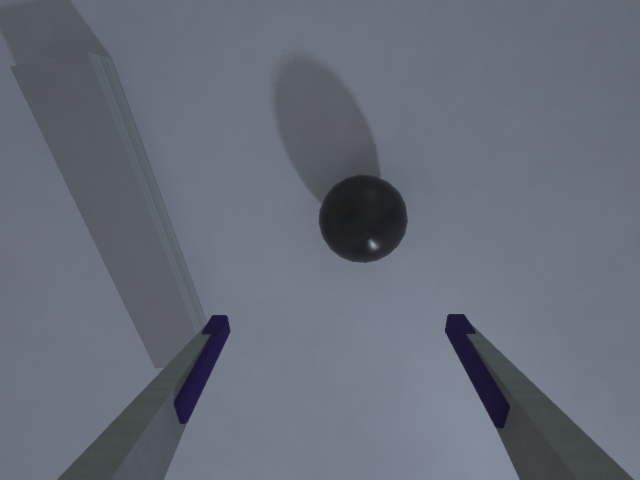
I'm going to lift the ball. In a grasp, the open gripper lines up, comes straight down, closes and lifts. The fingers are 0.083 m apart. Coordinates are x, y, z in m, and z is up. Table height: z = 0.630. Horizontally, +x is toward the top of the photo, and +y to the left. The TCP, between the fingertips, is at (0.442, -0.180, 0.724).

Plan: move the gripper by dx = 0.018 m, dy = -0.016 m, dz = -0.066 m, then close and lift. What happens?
It's held firmly, and lifts cleanly.

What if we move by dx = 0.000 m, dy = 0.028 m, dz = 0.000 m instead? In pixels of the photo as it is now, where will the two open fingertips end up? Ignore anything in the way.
(158, 321) and (369, 320)

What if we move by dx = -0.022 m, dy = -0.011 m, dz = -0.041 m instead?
(278, 307) and (432, 306)

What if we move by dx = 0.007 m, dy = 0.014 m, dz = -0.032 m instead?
(219, 267) and (392, 265)

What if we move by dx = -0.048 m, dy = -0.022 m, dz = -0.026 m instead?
(297, 366) and (455, 366)

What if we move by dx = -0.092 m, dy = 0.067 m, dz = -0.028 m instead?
(154, 412) and (289, 414)

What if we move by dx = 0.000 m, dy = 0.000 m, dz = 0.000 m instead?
(229, 323) and (445, 322)

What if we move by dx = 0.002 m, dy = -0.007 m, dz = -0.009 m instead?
(252, 306) and (456, 304)
